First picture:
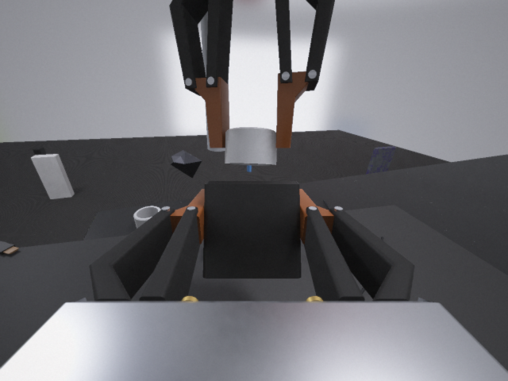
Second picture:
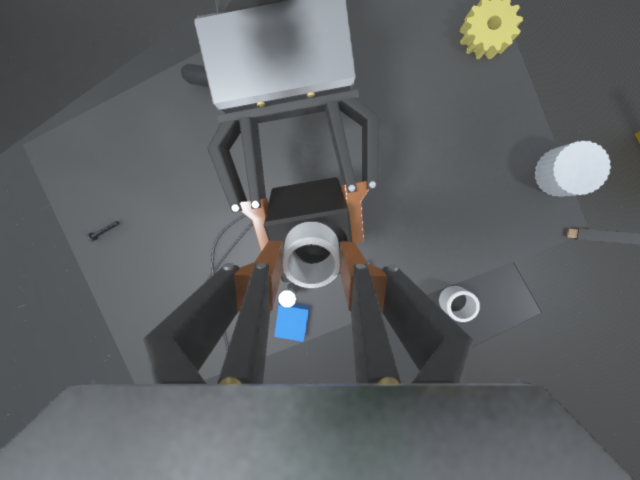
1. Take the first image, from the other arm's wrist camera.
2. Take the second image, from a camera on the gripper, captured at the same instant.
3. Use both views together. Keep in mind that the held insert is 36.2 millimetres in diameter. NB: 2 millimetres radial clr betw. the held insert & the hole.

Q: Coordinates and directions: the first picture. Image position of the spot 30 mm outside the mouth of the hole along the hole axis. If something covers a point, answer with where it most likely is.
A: [243, 144]

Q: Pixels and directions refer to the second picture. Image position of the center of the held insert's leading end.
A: [311, 246]

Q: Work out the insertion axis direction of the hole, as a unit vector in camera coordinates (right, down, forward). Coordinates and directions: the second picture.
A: [-0.06, -0.56, 0.83]

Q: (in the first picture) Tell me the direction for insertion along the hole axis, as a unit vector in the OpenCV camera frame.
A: [0.00, 1.00, -0.07]

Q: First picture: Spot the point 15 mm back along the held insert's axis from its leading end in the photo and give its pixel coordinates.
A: [251, 143]

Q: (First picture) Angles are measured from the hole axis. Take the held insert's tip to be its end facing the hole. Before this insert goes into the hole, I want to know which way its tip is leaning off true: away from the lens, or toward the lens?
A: Away from the lens

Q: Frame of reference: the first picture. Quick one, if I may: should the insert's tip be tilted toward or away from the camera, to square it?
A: Toward

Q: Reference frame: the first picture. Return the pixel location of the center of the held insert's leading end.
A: [250, 164]

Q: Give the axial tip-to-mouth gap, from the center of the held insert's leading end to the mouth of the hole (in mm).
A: 13.0

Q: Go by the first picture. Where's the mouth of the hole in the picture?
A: [243, 183]

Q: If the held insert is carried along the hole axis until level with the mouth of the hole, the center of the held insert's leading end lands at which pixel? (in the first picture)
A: [250, 182]

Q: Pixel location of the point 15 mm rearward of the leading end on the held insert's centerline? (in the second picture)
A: [311, 258]

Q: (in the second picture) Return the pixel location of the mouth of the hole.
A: [320, 244]

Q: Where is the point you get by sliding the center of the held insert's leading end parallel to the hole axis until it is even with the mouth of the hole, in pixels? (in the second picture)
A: [310, 235]

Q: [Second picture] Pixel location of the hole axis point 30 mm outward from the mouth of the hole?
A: [324, 272]

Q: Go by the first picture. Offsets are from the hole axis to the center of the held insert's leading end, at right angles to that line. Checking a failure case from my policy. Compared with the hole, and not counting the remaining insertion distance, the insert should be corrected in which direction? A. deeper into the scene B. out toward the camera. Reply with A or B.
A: A

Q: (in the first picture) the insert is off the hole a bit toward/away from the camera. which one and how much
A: toward, 10.1 mm

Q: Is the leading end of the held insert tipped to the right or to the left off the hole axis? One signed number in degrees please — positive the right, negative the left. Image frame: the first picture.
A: -1

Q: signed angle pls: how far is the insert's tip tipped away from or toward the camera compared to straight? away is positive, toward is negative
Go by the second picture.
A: +8°

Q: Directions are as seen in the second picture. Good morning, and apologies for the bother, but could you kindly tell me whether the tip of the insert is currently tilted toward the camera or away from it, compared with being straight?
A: Away
